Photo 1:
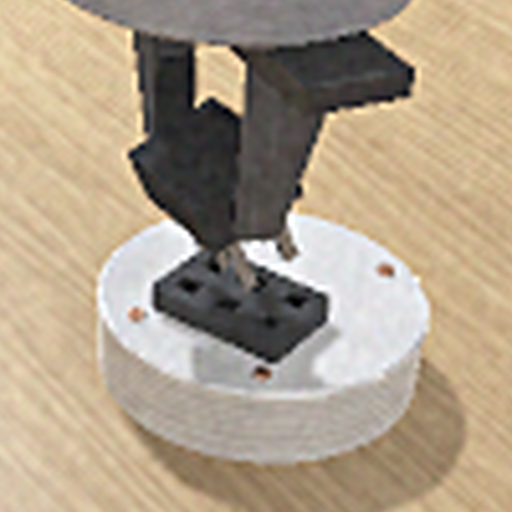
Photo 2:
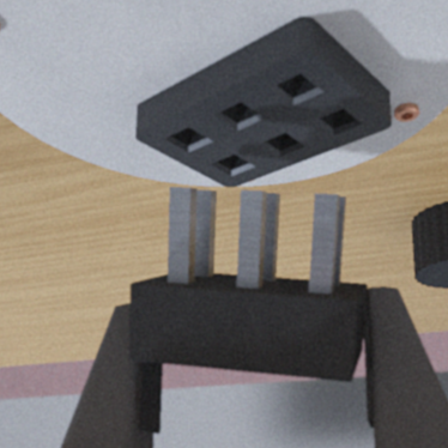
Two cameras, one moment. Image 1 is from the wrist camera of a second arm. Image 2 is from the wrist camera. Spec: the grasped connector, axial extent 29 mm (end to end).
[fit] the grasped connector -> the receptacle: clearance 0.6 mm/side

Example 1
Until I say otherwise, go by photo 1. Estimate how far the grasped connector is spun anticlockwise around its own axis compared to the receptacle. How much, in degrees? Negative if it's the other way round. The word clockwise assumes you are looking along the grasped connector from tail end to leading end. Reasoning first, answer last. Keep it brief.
Across its leading end, its midline runs from (219, 268) to (271, 232)
Matched to the receptacle, that would run from (229, 272) to (262, 229)
So it's rolled about 27° clockwise
Answer: -27

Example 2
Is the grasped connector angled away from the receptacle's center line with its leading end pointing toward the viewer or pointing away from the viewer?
away

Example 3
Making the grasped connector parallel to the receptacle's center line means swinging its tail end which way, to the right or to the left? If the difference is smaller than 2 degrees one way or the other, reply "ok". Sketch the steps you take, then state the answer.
Leading end at (245, 250)
20 mm back along its center line: (216, 182)
If it were straight, that would be at (252, 173)
The difference has a component of 35.2 px to the left
At about 4.28 px/mm, that's 35.2 / 4.28 = 8.2 mm
Its tail end leans asin(8.2 / 20) = 24° that way, so its leading end points to the right
Answer: right
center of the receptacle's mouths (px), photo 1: (242, 291)
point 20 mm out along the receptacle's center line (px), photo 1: (248, 219)
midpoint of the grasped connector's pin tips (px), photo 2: (261, 191)
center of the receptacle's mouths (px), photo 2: (261, 131)
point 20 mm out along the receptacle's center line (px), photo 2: (262, 237)
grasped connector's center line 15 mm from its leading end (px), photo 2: (257, 279)
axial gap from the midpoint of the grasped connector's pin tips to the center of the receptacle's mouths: 11.6 mm
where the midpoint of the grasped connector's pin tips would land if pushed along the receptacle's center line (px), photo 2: (261, 131)
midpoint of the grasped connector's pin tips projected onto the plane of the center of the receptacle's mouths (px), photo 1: (242, 291)
